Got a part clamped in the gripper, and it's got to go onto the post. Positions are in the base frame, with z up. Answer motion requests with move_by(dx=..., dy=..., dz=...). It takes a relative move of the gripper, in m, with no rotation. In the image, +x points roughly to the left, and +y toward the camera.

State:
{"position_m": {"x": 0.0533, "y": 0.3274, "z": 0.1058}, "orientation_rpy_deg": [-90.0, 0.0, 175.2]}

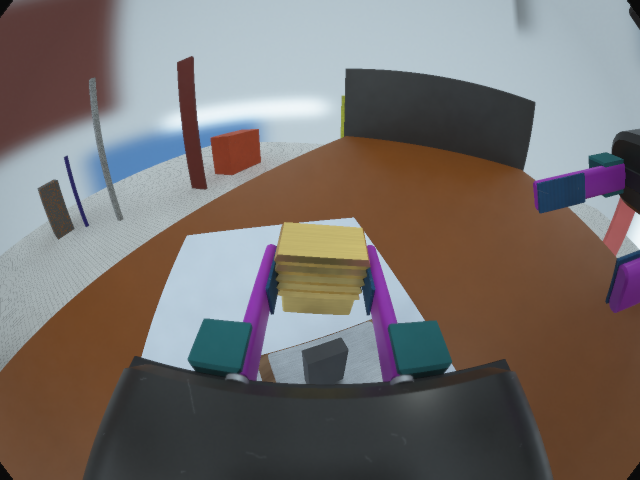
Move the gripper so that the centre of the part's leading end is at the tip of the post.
move_by(dx=-0.0034, dy=0.0131, dz=-0.0261)
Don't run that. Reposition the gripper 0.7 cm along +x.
move_by(dx=0.0070, dy=0.0000, dz=0.0000)
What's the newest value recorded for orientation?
[-90.0, 0.0, 175.2]
